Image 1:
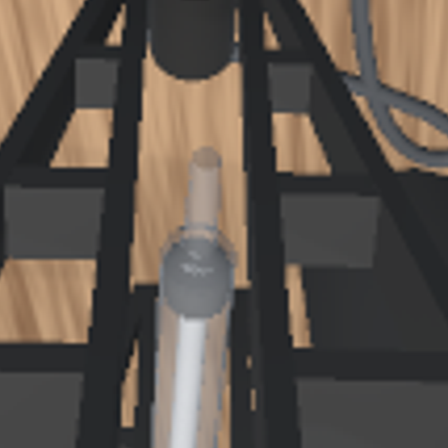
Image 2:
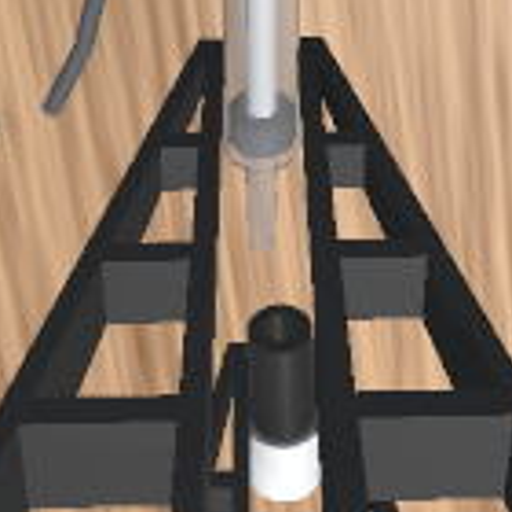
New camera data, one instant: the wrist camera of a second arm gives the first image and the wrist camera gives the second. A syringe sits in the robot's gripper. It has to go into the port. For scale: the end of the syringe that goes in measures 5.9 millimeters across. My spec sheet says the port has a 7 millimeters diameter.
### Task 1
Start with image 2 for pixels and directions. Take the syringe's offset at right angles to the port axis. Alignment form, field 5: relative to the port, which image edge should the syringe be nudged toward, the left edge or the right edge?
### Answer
Right edge
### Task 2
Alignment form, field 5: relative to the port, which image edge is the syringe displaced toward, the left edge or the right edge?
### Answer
Left edge
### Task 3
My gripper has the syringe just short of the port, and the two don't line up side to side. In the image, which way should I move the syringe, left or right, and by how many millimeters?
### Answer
Right, 2.9 mm
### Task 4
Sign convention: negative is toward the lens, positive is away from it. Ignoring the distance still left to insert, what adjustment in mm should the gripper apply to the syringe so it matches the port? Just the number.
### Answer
3.9
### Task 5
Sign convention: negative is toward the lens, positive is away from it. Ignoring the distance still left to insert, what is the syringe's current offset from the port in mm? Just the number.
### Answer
-3.9
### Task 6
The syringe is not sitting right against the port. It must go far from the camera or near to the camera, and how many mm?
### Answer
Far from the camera, by 3.9 mm.
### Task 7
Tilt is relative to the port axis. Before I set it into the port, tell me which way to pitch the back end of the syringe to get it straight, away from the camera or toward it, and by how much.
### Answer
Away from the camera by 8°
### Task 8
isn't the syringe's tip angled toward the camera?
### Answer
no
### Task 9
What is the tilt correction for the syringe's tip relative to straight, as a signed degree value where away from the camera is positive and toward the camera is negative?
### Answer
-8°
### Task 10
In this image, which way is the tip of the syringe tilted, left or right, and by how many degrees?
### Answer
Left, 2 degrees
